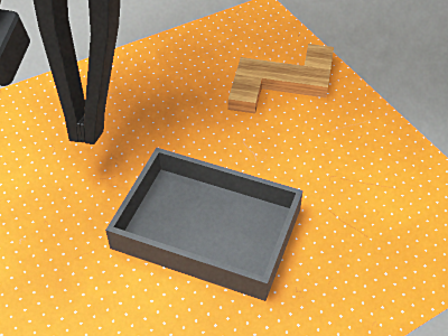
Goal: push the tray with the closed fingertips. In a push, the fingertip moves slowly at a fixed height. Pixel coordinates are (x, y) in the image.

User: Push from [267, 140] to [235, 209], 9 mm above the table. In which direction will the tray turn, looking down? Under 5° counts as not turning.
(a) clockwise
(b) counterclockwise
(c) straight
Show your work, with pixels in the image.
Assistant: In the image, it goes mostly down.
The center of mass is at [207, 222].
The push's line passes right of the center of mass.
Pushing down, right of the center of mass, turns it clockwise.
Answer: a
